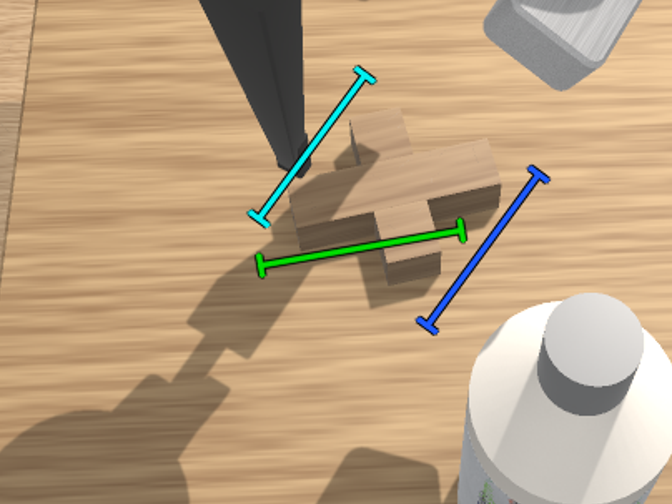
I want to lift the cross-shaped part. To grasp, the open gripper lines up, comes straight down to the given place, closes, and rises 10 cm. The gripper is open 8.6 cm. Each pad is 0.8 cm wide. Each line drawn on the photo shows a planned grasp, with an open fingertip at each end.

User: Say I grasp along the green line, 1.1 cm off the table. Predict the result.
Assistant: It's held firmly, and lifts cleanly.
